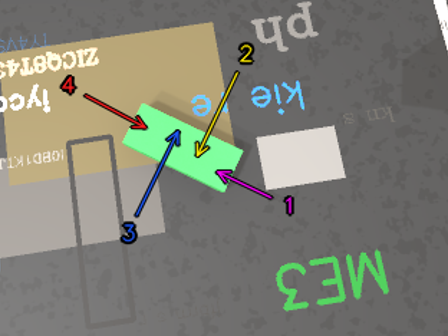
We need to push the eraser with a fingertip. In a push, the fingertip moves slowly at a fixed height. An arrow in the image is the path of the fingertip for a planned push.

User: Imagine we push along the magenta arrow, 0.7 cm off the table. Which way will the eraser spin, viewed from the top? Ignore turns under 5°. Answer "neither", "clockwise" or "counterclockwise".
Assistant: neither
